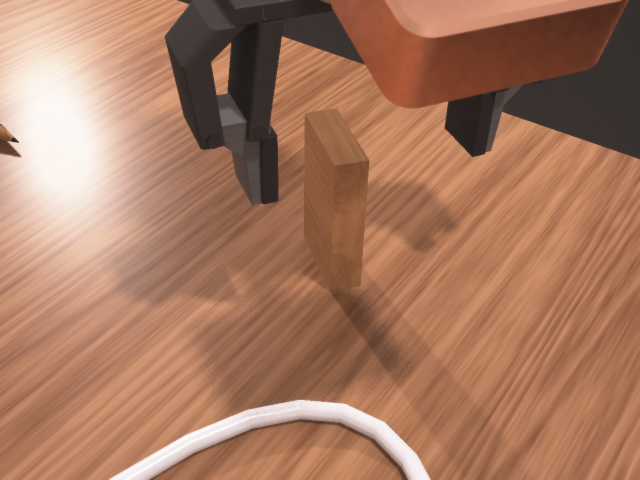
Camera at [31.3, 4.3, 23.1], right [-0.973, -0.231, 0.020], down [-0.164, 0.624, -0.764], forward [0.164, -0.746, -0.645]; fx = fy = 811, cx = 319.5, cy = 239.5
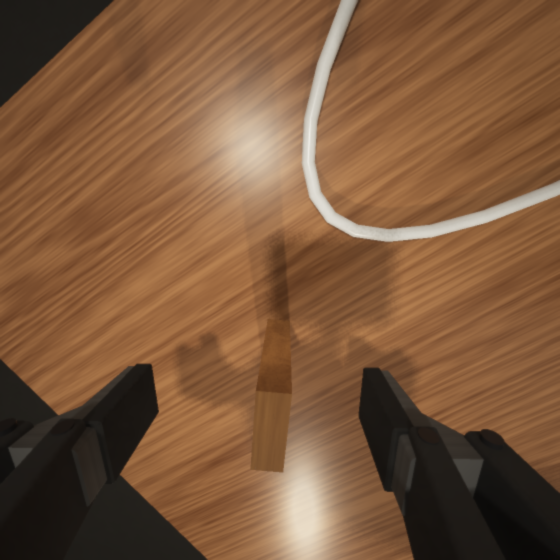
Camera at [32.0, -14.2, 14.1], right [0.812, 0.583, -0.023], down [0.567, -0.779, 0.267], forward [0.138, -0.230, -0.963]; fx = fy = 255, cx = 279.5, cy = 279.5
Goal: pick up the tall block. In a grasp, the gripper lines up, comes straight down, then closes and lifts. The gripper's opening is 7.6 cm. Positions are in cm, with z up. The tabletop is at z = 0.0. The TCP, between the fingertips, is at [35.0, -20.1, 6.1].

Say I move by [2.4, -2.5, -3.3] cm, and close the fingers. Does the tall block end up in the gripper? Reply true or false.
true

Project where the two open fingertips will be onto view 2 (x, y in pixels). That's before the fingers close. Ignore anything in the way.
[203, 400] and [346, 403]

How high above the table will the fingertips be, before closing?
2.8 cm

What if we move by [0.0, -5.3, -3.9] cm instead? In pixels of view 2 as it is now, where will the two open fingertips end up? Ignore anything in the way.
[146, 405] and [279, 407]

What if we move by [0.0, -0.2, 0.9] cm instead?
[140, 410] and [363, 415]

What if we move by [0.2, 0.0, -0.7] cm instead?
[168, 378] and [358, 381]
